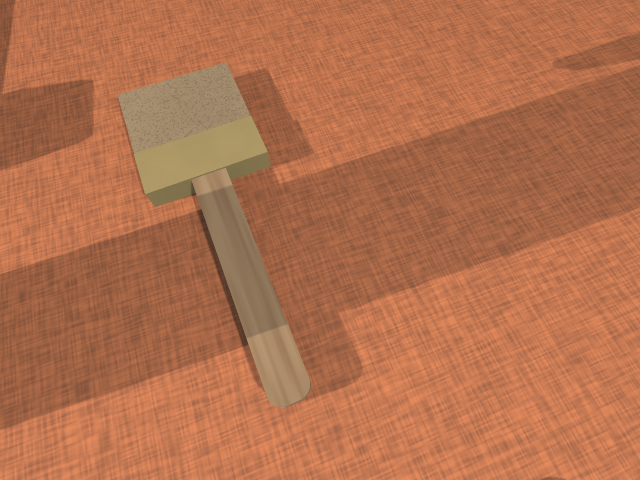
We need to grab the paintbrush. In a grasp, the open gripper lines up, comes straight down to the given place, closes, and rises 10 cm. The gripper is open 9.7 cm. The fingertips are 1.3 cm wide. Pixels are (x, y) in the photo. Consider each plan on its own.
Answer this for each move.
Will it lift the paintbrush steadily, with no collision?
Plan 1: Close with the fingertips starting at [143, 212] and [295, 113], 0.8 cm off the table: Yes.
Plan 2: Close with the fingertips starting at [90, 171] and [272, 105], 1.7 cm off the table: No.
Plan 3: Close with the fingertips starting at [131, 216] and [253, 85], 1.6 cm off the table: No.
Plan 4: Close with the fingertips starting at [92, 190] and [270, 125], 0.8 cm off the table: Yes.
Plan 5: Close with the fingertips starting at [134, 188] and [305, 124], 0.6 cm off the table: Yes.
